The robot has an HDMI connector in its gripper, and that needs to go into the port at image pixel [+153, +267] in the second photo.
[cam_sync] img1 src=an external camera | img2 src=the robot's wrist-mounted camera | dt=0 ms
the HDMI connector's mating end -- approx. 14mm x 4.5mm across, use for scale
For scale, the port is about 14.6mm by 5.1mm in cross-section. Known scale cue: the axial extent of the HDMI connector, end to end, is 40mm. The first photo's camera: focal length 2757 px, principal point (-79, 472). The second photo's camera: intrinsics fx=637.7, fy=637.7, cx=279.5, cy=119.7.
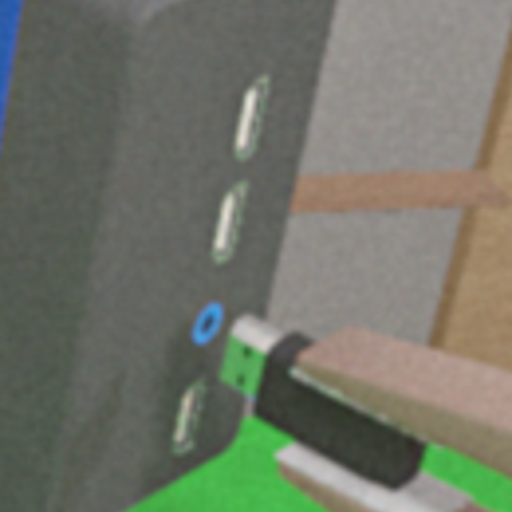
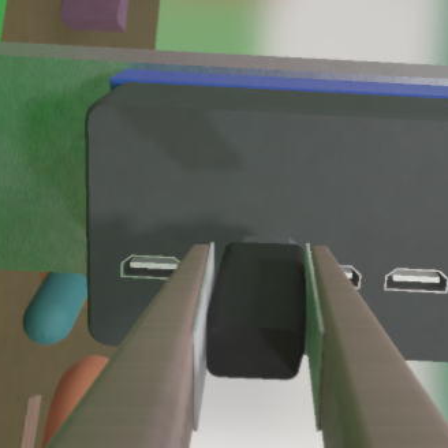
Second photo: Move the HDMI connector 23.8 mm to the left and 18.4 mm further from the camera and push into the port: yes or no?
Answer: Yes. It's already straight, so go ahead.
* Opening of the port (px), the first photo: (187, 418)
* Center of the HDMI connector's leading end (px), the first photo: (232, 350)
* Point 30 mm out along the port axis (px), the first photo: (315, 489)
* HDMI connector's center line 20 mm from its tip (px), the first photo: (322, 401)
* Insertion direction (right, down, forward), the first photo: [-0.74, -0.45, 0.50]
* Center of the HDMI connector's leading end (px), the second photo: (266, 246)
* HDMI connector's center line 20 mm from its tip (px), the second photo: (260, 291)
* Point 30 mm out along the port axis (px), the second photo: (122, 335)
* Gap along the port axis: 13.8 mm
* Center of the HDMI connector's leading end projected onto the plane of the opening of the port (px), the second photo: (268, 222)
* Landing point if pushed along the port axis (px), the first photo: (171, 318)
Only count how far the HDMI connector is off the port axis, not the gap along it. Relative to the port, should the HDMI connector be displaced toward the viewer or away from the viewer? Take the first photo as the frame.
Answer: Away from the viewer
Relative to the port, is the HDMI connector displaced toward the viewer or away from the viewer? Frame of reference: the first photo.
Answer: Toward the viewer
